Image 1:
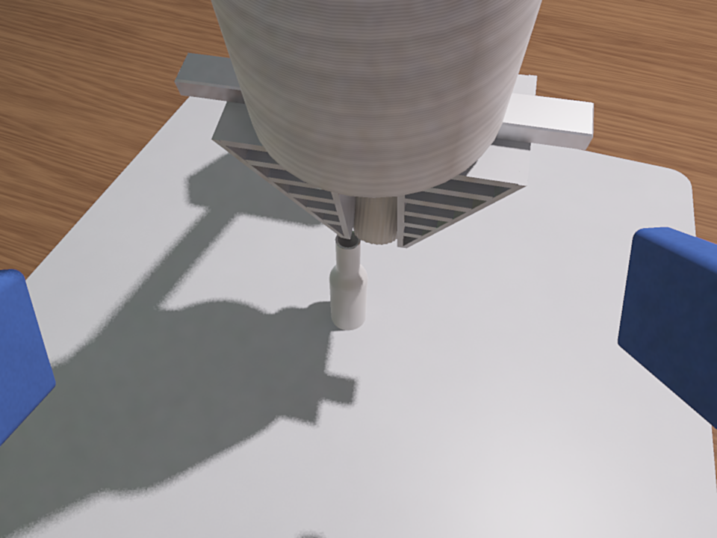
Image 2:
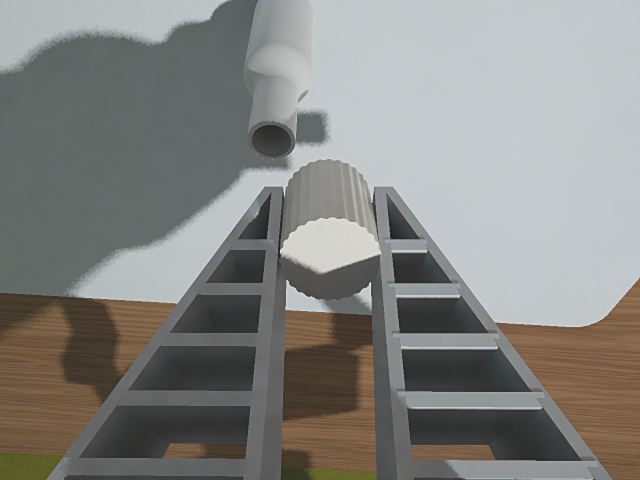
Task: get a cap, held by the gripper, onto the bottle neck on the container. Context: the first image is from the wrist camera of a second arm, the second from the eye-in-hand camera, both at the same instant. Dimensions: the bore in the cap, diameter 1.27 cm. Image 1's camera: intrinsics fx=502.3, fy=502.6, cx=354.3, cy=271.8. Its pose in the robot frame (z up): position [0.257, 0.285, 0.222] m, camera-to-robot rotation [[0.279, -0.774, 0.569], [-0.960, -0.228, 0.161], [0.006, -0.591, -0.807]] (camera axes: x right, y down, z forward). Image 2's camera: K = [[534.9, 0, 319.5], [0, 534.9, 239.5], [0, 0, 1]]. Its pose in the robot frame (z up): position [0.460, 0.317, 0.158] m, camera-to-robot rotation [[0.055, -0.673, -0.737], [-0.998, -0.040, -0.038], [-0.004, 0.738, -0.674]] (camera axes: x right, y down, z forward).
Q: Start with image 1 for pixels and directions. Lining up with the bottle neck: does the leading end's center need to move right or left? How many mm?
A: 11.3 mm left

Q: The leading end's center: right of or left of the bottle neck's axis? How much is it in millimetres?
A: 11.3 mm right

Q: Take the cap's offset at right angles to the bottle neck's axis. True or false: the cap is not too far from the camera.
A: True

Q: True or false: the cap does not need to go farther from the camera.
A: False

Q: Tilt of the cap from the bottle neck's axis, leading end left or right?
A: left

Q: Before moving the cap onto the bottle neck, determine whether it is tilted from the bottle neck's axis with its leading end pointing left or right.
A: left

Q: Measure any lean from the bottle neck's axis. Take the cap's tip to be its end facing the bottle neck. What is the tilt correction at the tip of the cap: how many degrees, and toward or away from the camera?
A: 13.4° away from the camera
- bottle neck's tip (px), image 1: (348, 239)
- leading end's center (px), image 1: (376, 230)
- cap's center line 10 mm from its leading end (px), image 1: (379, 209)
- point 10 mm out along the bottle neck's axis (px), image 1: (347, 223)
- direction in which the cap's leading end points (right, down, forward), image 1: [-0.08, 0.76, 0.65]
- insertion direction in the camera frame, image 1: [-0.01, 0.59, 0.81]
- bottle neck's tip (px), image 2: (271, 141)
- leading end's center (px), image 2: (327, 197)
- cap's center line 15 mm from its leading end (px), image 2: (329, 236)
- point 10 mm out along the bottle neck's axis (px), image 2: (268, 170)
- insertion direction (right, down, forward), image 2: [0.00, -0.74, 0.67]
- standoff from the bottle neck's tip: 13.7 mm
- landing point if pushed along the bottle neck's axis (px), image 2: (326, 157)
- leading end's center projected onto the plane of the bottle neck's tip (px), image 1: (375, 252)

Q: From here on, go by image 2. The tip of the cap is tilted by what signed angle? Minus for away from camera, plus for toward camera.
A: -13.9°
